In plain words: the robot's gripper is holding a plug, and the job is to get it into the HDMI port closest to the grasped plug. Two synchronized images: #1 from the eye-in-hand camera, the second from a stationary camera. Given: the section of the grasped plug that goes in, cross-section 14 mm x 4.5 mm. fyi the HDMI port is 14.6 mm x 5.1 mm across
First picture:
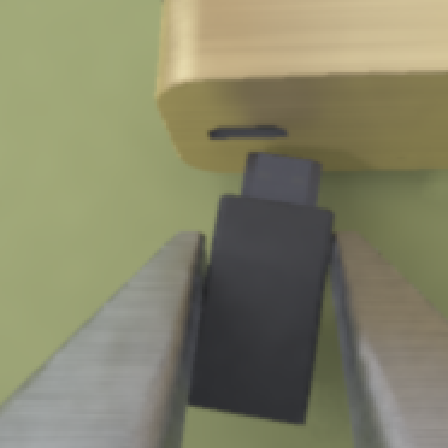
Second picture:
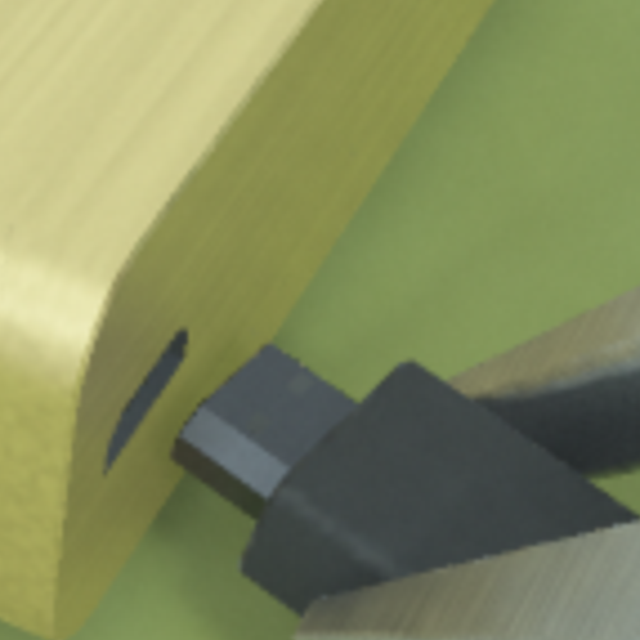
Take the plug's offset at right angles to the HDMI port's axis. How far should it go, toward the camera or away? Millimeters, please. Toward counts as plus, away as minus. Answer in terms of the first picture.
+3.2 mm
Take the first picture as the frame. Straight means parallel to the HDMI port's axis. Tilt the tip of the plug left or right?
Left
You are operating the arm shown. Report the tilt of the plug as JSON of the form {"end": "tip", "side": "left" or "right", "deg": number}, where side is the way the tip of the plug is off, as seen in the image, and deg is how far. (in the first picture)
{"end": "tip", "side": "right", "deg": 9}
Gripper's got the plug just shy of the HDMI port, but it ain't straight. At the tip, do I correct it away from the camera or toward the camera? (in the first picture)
Away
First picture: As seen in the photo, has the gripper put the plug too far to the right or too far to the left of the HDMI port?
It has put it too far to the right.
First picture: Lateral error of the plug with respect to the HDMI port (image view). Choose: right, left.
Right
